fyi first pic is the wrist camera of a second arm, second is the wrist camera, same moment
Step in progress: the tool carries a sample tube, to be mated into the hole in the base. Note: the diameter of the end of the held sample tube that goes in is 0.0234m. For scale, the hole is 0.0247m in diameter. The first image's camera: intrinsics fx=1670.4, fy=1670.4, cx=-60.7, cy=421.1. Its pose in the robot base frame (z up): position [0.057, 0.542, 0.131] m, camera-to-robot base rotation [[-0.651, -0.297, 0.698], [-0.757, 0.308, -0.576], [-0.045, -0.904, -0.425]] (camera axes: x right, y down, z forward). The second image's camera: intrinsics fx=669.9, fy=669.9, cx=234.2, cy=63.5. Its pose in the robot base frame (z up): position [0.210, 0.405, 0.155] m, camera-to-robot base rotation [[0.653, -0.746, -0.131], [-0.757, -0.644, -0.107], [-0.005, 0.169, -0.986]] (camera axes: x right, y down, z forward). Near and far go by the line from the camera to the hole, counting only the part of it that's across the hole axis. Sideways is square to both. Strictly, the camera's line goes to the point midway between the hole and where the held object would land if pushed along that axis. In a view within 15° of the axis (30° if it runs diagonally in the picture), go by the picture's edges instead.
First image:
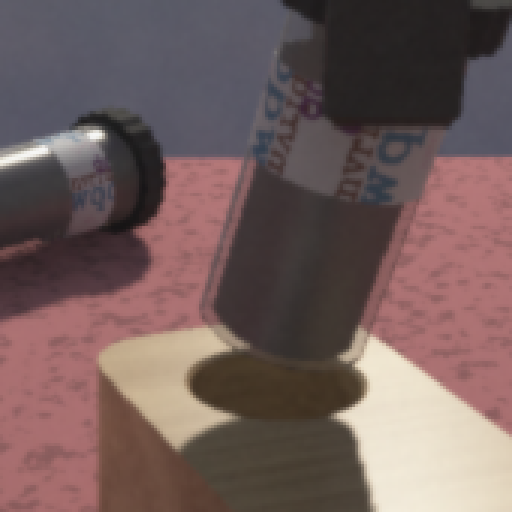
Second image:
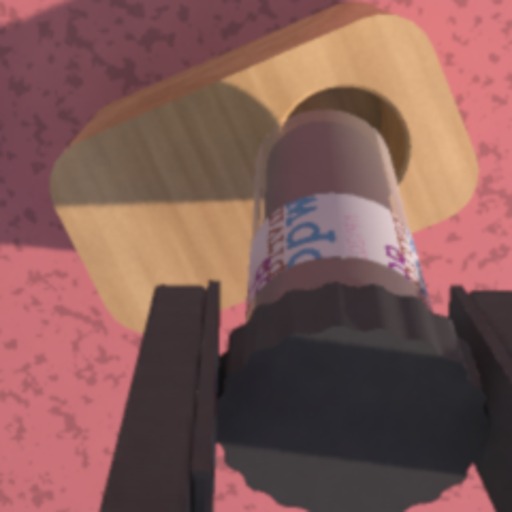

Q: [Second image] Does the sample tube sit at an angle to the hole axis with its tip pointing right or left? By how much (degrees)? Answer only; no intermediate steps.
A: Right, 9°

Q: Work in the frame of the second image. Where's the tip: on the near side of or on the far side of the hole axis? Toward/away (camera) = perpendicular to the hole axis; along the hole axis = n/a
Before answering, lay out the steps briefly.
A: The second image: tip at (322, 165), hole at (342, 150)
The first image: tip at (279, 333), hole at (275, 381)
Let g be the gap along the axis, d the offset away from the second image's camera, and s the offset to the right in the second image
s ≈ -4.5 mm
In the second image it looks 0.8 mm out along the axis: 0.33 g + 0.94 d + 0.05 s = 0.8
In the first image it looks 6.7 mm out along the axis: 0.91 g + 0.19 d + 0.36 s = 6.7
Solving: g = 9.6 mm, d = -2.3 mm
Answer: Near side

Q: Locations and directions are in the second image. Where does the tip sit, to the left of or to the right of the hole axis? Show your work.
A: Tip at (322, 165), hole at (342, 150)
Gap along the axis ≈ 9.5 mm
Pushed straight in, it lands at (316, 149)
Its miss has a component of 23.7 px left
Scale that way ≈ 5.27 px/mm
Offset = 23.7 / 5.27 = 4.5 mm
Answer: Left

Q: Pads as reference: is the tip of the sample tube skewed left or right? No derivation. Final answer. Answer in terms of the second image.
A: Right

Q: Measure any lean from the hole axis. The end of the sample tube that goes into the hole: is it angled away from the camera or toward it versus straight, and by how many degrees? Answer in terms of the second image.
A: Toward the camera, 11°
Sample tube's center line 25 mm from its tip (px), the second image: (331, 260)
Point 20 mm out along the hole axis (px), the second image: (361, 187)
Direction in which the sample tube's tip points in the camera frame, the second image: [0.07, -0.40, 0.91]
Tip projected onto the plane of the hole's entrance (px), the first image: (276, 396)

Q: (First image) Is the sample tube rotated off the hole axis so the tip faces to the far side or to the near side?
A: Far side

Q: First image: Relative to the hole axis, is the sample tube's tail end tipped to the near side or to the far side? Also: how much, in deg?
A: Near side, 3°
